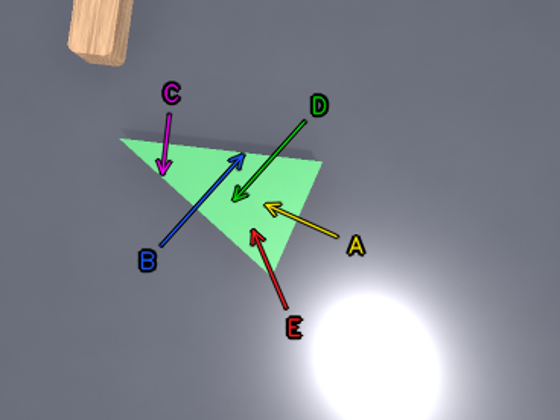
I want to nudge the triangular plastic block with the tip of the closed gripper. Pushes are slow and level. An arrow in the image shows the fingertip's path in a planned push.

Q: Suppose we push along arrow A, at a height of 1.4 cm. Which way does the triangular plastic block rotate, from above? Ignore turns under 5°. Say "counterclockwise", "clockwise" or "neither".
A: neither
